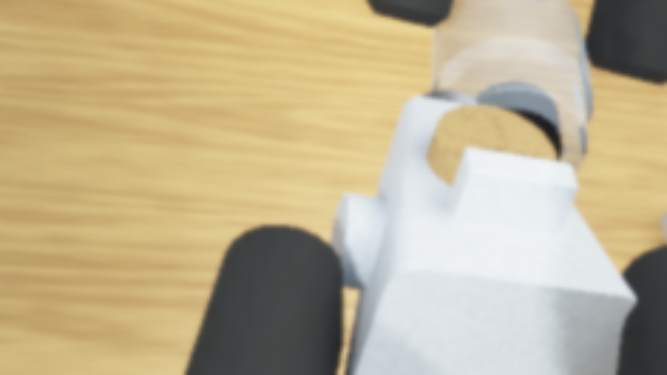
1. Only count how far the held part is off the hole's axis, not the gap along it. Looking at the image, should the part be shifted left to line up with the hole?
No
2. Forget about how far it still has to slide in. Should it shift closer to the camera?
No
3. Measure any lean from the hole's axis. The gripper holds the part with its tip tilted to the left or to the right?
The tip is tilted to the left.
